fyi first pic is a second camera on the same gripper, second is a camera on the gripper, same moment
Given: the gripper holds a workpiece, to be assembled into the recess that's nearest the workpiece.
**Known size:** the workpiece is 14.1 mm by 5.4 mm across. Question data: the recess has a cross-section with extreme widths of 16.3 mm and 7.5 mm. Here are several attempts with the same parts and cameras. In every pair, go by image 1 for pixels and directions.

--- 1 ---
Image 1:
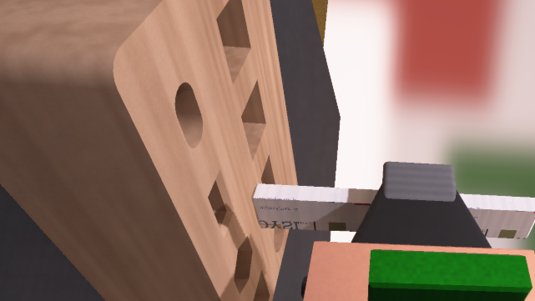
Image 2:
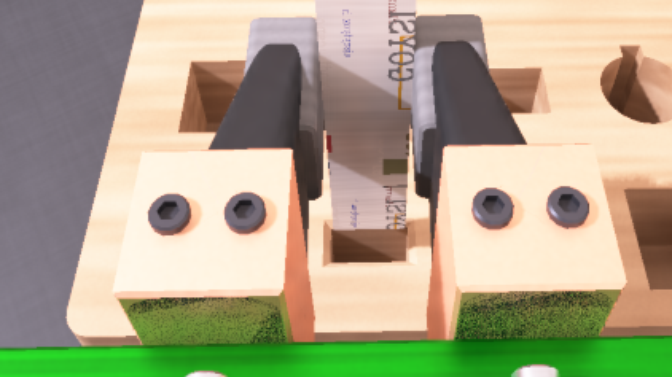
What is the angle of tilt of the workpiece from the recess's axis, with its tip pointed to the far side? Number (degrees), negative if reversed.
0
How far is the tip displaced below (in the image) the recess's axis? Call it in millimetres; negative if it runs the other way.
0.0
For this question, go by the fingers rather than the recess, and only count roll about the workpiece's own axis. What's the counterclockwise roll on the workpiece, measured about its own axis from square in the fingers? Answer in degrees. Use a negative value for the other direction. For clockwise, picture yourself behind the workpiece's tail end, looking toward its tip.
0
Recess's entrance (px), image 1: (222, 204)
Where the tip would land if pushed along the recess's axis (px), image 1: (222, 204)

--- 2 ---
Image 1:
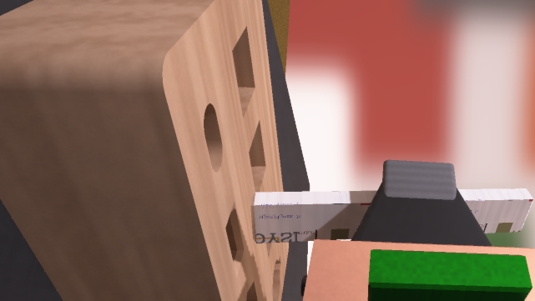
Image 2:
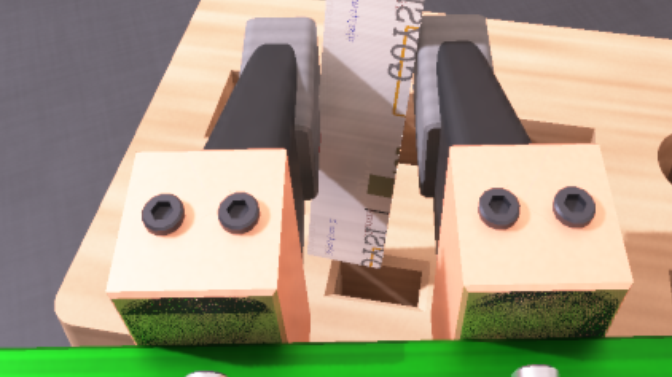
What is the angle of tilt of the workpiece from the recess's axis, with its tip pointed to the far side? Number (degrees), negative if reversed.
-6
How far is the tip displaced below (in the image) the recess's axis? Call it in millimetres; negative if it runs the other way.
-5.7
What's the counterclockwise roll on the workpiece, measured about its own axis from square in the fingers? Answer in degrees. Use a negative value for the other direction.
-10
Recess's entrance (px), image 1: (235, 239)
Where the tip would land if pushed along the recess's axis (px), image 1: (232, 218)

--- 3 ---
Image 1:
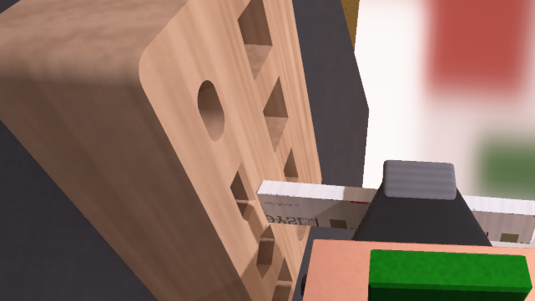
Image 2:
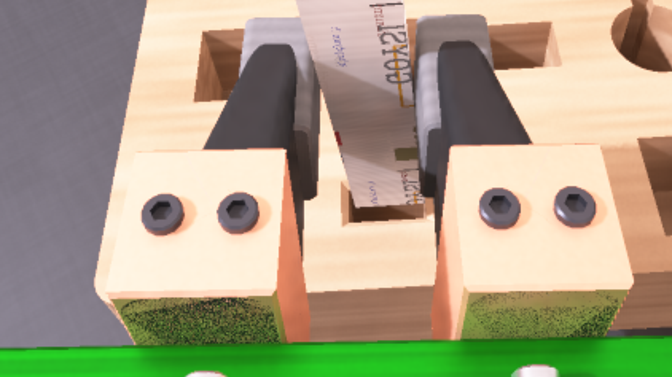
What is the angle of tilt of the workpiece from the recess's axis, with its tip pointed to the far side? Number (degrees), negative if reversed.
4
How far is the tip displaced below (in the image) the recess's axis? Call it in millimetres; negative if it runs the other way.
1.9
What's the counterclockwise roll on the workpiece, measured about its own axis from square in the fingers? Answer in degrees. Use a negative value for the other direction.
0
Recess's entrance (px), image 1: (244, 194)
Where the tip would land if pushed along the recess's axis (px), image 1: (243, 200)

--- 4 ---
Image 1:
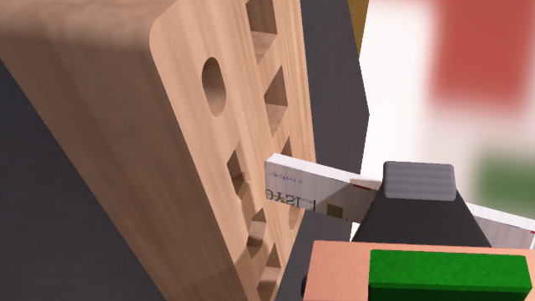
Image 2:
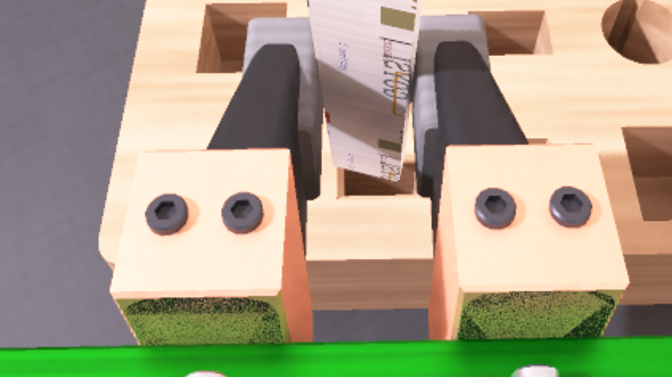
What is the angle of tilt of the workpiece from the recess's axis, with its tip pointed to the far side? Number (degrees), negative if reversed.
6
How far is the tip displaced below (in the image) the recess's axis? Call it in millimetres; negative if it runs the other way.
-0.5
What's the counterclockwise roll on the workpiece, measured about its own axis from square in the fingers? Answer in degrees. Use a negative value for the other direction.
-15
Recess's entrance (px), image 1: (239, 173)
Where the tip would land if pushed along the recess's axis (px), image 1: (236, 171)

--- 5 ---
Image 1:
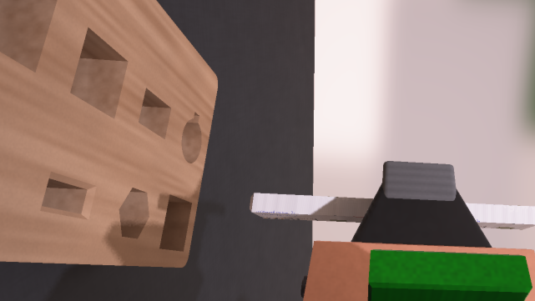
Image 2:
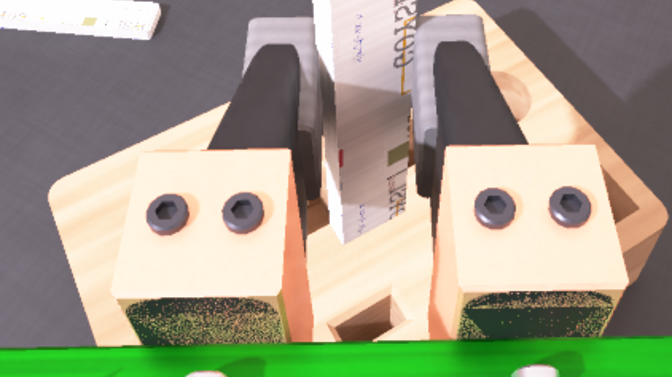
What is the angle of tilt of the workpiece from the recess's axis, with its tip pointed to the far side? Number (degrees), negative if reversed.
0
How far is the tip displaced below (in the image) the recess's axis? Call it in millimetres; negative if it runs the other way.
0.1
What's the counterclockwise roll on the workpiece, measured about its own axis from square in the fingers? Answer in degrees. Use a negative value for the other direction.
29
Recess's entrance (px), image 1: (70, 197)
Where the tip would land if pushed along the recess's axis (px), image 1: (70, 197)
